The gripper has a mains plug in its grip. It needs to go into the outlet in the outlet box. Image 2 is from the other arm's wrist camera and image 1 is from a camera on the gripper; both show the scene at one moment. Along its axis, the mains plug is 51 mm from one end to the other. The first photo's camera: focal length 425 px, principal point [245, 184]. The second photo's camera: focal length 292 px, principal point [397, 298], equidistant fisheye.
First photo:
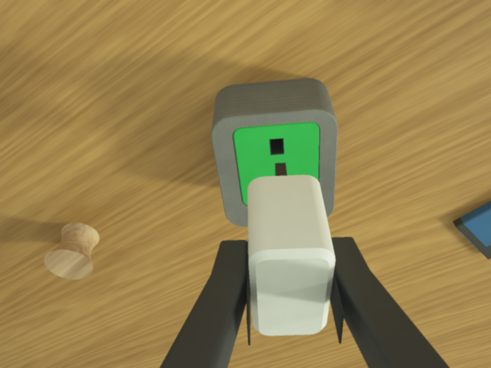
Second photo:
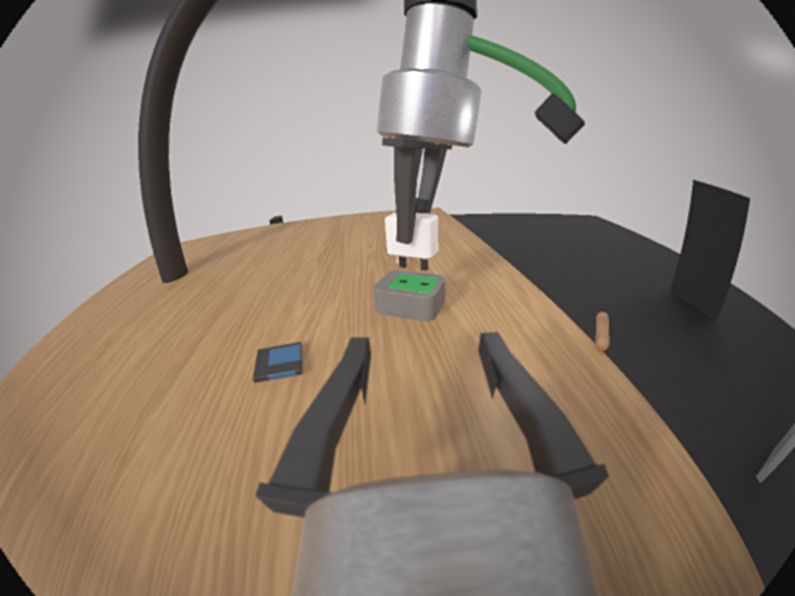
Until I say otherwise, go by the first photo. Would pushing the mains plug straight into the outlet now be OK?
Not yet. Turn the mains plug 3° counterclockwise, as seen from its rear end. Then slide it straight in.

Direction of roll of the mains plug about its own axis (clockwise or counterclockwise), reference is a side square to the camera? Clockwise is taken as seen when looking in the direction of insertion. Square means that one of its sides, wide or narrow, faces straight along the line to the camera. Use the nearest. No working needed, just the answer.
Clockwise

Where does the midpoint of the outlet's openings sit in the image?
[278, 167]

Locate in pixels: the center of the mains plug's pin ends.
[280, 190]

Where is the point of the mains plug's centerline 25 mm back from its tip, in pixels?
[284, 237]

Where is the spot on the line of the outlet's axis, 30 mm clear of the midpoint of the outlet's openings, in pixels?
[282, 218]

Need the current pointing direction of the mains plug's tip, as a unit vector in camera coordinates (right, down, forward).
[-0.01, -0.65, 0.76]

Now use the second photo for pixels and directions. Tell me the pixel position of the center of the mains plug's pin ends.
[413, 268]

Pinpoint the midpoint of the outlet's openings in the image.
[413, 282]

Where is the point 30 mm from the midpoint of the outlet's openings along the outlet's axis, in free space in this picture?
[412, 253]

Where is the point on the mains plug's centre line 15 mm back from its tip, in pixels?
[413, 253]

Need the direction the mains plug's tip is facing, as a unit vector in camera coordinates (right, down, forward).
[0.06, 0.88, 0.47]

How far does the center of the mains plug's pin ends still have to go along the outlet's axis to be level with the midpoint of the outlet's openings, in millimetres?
14.6 mm

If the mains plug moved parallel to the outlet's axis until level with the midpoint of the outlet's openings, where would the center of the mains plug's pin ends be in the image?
[414, 282]

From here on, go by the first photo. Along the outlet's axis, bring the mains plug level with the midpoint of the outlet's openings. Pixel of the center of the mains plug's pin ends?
[278, 167]
